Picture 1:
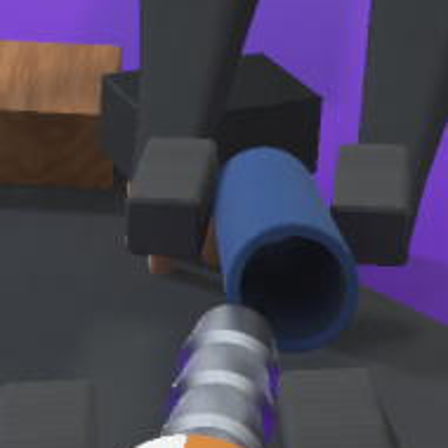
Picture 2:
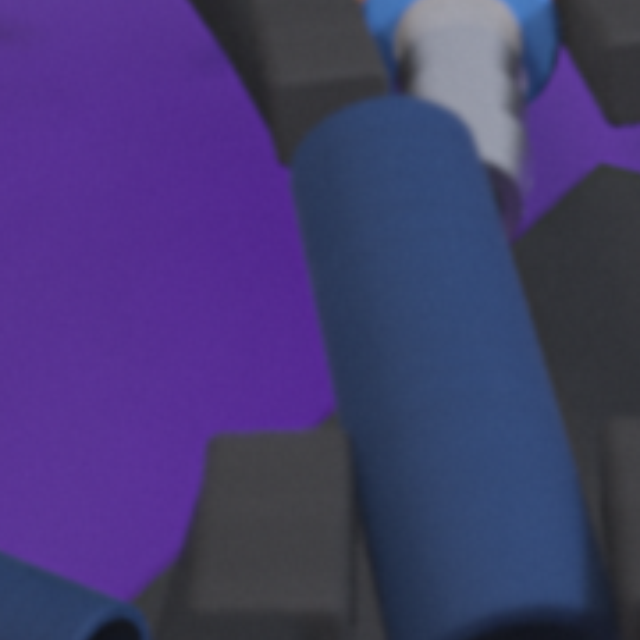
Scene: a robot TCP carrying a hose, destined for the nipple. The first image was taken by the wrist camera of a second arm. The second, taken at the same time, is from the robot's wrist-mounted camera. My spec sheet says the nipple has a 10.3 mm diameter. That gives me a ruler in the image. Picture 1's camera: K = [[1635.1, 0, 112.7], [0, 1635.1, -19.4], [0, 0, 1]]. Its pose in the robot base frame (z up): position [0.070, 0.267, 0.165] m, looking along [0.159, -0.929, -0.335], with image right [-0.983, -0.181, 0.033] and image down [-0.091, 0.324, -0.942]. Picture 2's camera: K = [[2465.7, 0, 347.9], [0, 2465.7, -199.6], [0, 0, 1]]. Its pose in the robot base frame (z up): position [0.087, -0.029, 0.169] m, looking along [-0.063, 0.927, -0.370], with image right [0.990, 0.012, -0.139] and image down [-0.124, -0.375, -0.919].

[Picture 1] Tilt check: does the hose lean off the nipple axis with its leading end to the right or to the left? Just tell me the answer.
Right

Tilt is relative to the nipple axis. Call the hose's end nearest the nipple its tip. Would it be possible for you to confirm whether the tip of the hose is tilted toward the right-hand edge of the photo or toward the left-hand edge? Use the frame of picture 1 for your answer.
It is tilted toward the right-hand edge.

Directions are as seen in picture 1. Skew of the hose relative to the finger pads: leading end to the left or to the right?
Right

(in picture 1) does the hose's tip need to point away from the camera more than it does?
yes

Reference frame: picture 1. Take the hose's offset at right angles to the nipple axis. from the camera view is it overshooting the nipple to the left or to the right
to the right

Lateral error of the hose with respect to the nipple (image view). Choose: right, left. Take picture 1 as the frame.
Right

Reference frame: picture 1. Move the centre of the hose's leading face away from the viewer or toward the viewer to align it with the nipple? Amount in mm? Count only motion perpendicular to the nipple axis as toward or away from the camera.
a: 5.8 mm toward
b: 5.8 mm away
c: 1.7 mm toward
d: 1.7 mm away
b

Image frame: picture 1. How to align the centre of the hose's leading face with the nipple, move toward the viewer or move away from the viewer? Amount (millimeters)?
Away, 5.8 mm
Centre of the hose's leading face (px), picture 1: [293, 288]
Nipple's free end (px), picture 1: [234, 339]
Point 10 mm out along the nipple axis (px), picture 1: [245, 286]
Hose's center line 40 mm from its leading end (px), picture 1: [264, 203]
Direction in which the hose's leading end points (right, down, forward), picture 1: [-0.02, 0.08, -1.00]
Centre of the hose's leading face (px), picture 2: [383, 165]
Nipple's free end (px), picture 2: [467, 207]
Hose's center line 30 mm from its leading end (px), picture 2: [472, 513]
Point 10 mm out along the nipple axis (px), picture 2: [471, 281]
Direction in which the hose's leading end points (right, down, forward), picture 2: [-0.17, -0.58, 0.80]
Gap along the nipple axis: 2.2 mm
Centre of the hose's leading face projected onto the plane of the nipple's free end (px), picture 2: [383, 149]
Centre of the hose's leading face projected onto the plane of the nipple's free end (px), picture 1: [291, 300]

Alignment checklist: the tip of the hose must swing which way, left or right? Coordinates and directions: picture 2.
right

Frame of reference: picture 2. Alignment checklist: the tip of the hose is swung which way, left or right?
left
